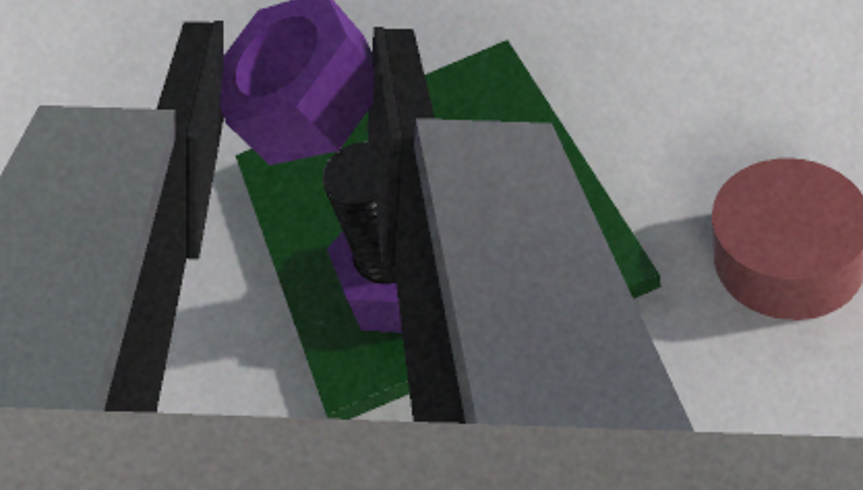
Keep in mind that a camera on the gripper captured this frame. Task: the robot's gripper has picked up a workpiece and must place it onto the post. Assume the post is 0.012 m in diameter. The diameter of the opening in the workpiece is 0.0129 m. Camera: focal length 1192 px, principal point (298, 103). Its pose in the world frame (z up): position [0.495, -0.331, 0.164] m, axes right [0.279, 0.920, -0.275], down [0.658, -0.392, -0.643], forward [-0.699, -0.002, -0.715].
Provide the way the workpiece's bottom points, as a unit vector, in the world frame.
[0.10, 0.28, -0.95]
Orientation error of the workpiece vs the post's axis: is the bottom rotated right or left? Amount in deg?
17° right
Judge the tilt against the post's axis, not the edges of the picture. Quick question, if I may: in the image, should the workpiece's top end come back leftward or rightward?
It should come back 17° rightward.
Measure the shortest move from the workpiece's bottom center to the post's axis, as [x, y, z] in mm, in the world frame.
[-5.6, 1.7, 0.0]
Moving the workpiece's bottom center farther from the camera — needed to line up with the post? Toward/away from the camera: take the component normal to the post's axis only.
yes
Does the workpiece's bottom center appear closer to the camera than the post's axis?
yes
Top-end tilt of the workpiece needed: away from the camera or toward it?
The top end needs tilting 6° toward the camera.
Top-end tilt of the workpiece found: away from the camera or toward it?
The top end is tilted 6° away from the camera.
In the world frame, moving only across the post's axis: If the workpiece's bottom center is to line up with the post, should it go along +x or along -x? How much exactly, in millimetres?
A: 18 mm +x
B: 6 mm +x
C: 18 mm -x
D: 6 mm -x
D
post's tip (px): (358, 170)
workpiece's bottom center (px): (318, 100)
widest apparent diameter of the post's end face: 75 px
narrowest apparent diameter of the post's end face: 57 px
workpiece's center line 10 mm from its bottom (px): (276, 56)
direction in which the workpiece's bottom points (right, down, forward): [0.55, 0.57, 0.61]
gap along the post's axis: 23 mm
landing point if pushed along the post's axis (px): (359, 201)
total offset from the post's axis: 6 mm
